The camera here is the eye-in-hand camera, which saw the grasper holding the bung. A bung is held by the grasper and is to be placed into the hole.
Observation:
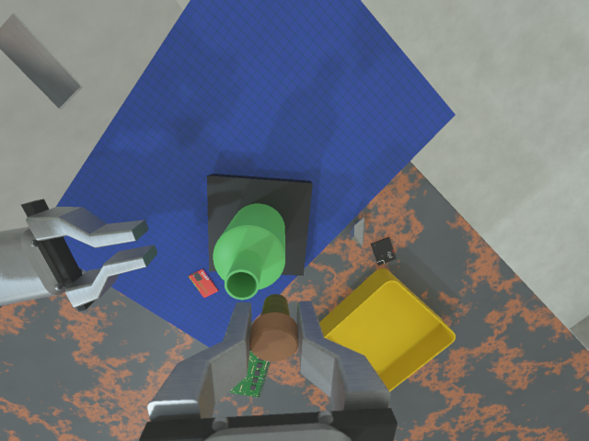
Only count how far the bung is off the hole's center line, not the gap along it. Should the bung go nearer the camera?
Yes
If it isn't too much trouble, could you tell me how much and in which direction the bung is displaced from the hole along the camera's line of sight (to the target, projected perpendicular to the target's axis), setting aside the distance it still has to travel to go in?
4 mm away from the camera
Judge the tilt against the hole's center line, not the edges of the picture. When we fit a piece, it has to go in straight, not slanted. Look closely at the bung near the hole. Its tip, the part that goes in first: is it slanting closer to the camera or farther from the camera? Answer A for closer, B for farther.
A
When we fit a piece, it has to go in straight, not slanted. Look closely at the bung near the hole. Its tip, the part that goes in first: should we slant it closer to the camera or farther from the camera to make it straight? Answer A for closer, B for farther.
B
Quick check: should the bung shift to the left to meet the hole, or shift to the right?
It should shift to the left.
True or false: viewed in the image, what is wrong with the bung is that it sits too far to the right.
True
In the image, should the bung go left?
Yes
